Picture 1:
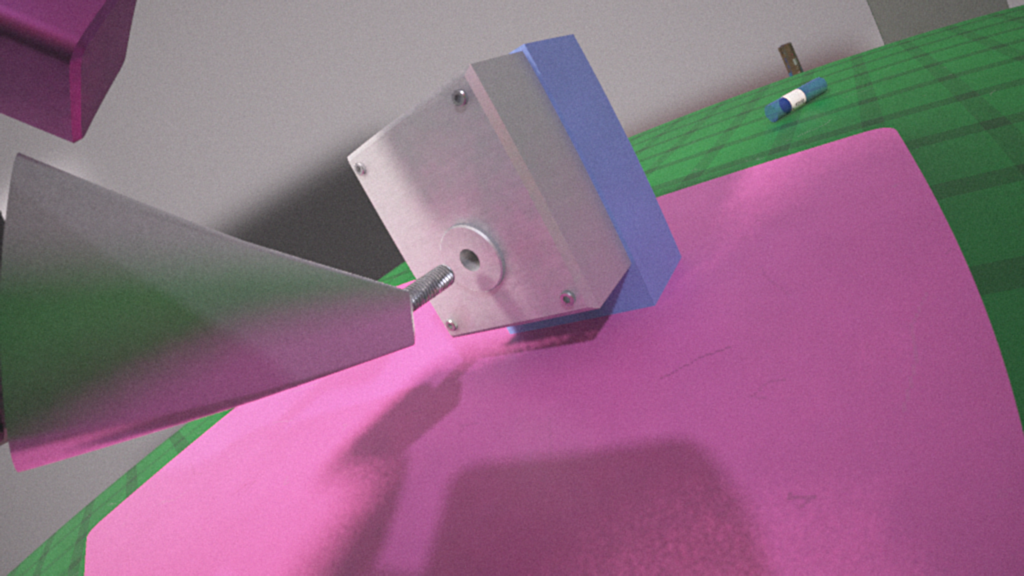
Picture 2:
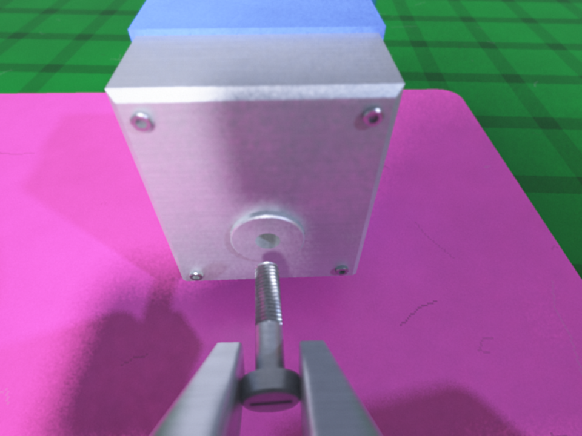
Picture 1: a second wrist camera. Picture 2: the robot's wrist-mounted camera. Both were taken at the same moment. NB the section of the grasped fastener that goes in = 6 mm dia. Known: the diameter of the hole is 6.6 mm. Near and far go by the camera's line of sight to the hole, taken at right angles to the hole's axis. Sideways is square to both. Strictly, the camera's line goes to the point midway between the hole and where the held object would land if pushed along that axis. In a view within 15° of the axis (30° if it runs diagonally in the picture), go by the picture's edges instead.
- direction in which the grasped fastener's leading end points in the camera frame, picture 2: [-0.07, -0.70, 0.71]
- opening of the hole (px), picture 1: [469, 260]
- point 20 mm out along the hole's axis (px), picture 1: [420, 299]
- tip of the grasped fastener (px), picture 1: [446, 274]
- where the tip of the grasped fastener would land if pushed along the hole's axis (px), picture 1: [467, 257]

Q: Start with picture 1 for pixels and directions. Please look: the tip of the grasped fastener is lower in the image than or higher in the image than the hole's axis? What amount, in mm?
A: higher, 0.9 mm

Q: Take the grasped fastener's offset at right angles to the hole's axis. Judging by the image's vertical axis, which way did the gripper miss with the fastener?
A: Up
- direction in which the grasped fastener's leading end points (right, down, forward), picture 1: [0.53, -0.43, 0.73]
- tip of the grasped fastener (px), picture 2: [267, 268]
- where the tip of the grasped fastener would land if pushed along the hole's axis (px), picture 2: [267, 239]
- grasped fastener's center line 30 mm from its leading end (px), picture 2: [271, 398]

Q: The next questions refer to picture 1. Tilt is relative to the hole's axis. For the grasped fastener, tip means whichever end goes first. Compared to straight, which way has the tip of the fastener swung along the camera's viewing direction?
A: Away from the camera

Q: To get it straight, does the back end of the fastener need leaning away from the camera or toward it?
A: Away from the camera
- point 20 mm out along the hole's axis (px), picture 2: [268, 310]
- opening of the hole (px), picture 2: [267, 241]
